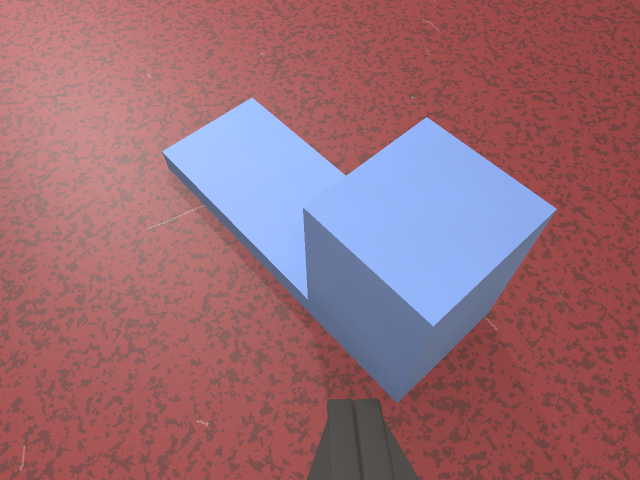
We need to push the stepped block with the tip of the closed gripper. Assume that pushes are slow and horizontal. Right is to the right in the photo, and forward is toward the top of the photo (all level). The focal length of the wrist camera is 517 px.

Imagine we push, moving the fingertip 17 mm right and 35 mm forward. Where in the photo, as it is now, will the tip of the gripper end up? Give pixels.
(399, 305)

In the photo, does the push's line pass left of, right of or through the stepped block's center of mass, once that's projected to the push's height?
Right of it

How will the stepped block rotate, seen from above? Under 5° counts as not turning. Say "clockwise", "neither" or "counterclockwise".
counterclockwise

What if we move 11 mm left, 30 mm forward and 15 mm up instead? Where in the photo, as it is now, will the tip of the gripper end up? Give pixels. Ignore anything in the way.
(315, 298)

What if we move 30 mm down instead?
(348, 432)

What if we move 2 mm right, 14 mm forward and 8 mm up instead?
(358, 356)
